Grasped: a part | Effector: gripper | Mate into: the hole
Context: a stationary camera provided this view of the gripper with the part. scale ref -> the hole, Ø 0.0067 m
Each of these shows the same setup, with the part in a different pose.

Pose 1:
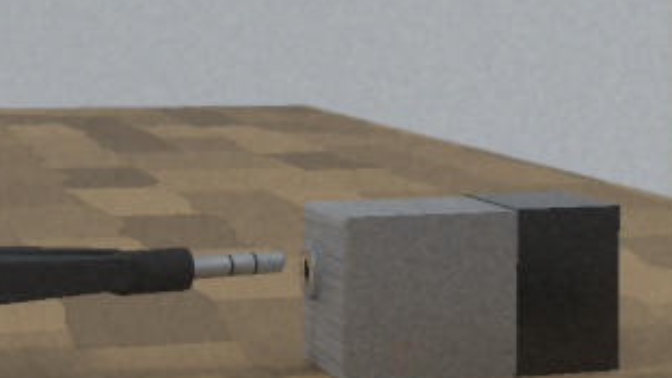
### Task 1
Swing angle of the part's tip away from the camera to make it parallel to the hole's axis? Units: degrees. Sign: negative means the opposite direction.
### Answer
-16

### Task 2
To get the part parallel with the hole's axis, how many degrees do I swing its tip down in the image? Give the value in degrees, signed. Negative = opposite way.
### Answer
2
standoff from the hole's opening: 8.4 mm

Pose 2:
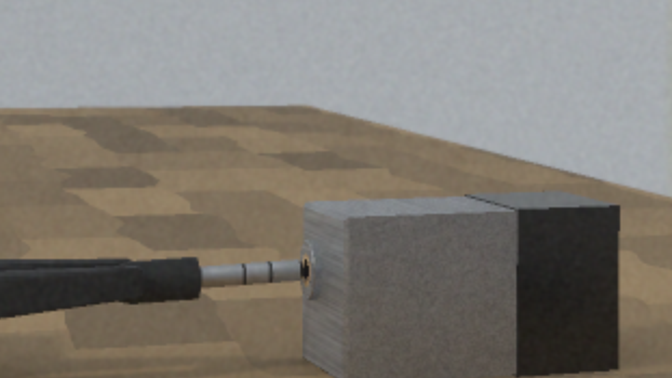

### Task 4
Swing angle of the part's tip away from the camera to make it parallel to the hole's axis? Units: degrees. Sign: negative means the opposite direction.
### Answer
3

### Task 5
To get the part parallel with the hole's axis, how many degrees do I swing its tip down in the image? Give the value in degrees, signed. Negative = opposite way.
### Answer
2
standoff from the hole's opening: 0.8 mm

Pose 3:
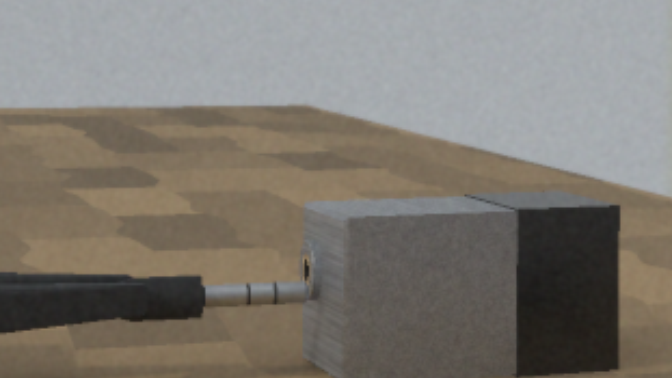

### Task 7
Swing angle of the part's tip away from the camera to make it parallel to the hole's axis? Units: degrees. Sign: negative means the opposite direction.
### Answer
5

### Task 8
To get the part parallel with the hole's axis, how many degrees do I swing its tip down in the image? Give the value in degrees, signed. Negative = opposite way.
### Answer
0
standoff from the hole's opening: 1.9 mm

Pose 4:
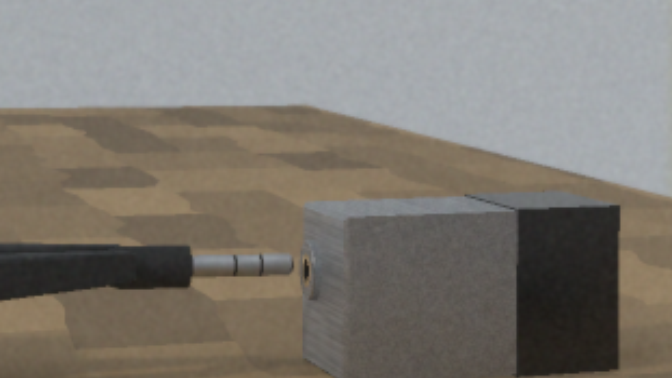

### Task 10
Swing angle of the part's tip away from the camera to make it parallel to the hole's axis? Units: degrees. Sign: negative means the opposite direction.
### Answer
-1

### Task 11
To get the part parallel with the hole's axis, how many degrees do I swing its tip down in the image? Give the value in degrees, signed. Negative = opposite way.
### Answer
-2
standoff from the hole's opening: 3.8 mm
